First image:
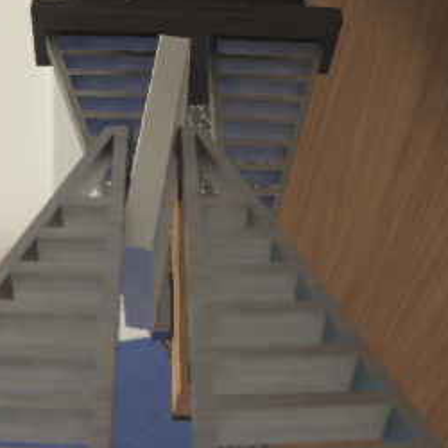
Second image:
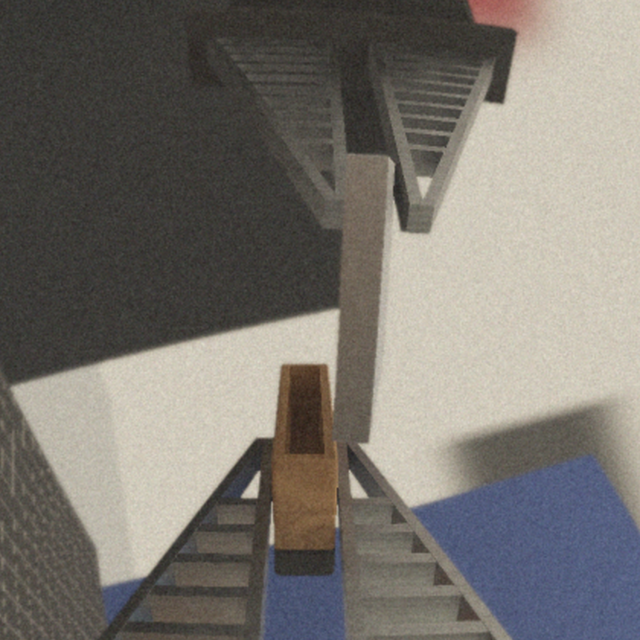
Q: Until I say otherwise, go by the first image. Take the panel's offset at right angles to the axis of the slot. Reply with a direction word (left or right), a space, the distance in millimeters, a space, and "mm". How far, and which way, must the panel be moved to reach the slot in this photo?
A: right 11.2 mm
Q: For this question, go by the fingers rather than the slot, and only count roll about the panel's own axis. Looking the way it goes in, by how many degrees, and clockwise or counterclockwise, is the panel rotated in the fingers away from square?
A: It's rotated 9° clockwise away from square.
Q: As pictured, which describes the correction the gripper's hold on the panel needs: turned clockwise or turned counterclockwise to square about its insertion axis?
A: It needs to be turned counterclockwise.
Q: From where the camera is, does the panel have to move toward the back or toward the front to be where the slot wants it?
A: front
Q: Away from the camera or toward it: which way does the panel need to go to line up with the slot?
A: toward
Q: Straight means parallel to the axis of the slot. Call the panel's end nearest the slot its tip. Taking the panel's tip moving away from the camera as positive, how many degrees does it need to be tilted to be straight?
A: -3°
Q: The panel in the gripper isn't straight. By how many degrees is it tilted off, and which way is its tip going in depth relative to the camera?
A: 3°, tip away from the camera
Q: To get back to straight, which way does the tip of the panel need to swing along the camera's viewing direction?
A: Toward the camera
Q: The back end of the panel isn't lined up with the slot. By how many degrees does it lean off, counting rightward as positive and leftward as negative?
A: -2°
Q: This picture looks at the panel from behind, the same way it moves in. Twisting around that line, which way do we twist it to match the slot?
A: Counterclockwise.
